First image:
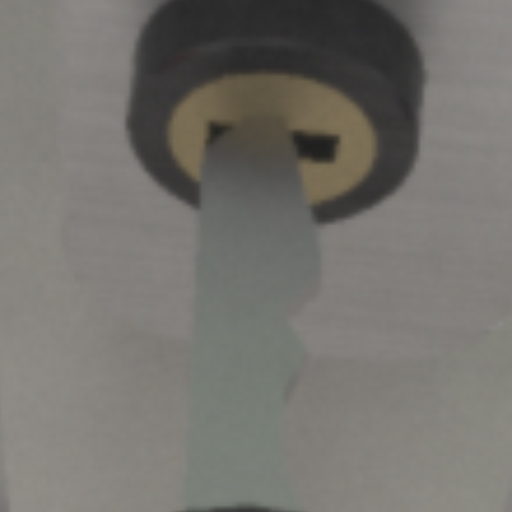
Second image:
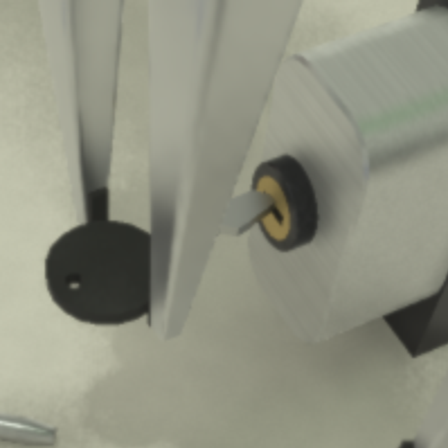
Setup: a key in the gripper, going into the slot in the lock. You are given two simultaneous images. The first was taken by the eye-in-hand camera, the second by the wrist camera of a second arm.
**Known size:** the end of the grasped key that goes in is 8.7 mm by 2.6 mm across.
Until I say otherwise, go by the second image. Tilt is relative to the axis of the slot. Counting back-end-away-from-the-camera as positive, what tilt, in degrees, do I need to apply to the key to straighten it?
2 degrees

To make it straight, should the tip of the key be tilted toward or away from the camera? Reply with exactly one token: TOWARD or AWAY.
TOWARD

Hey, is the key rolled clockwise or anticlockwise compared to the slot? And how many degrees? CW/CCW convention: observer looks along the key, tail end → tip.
2 degrees anticlockwise

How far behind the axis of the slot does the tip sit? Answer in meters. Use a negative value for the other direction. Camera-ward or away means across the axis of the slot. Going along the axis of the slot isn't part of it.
-0.001

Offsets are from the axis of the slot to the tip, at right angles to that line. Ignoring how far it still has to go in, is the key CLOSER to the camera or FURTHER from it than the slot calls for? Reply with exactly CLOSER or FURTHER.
CLOSER
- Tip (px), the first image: [265, 128]
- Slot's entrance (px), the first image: [271, 142]
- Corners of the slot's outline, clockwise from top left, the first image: [207, 120], [339, 134], [335, 163], [205, 149]
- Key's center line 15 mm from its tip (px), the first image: [257, 313]
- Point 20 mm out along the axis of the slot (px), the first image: [247, 387]
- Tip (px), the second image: [272, 201]
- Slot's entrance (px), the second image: [273, 208]
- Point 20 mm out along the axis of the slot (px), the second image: [198, 236]
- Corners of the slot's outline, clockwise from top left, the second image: [264, 189], [284, 217], [281, 227], [262, 200]
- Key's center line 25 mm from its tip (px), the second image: [181, 240]
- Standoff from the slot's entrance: 0.000 m
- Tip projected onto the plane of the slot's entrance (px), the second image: [272, 201]
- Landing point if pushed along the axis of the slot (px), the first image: [265, 125]

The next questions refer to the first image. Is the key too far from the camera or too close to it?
Too close to the camera, by 2 mm.

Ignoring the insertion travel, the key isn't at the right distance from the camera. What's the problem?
It's too close to the camera.
